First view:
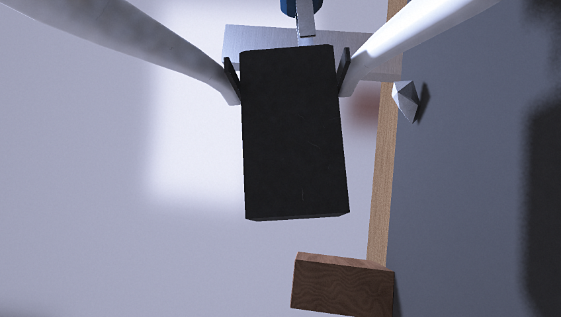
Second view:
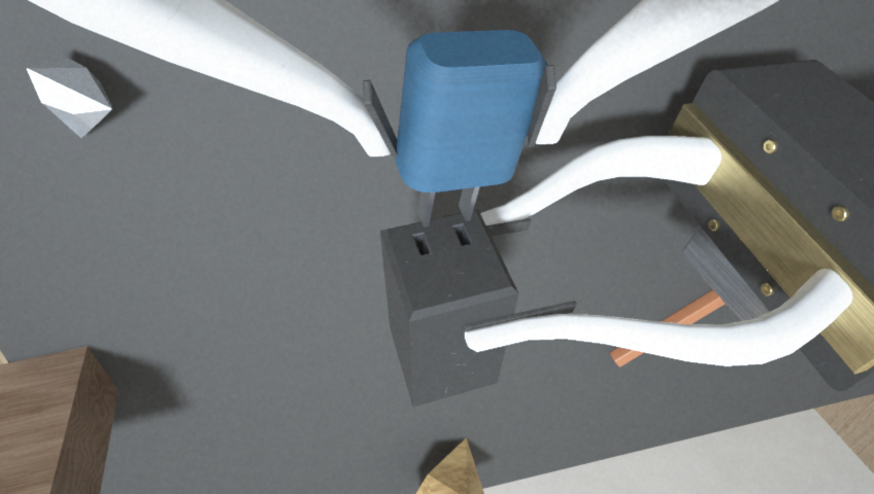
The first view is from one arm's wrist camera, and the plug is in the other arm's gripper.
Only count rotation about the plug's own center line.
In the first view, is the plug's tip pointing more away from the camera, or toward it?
Toward
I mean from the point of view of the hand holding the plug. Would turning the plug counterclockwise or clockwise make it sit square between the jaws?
Clockwise
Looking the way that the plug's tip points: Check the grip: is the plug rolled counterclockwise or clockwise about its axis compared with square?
Counterclockwise
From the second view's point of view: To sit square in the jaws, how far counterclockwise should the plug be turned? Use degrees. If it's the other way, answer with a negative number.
-17
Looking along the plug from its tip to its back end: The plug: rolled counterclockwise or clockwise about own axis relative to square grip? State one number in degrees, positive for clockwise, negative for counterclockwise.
+17
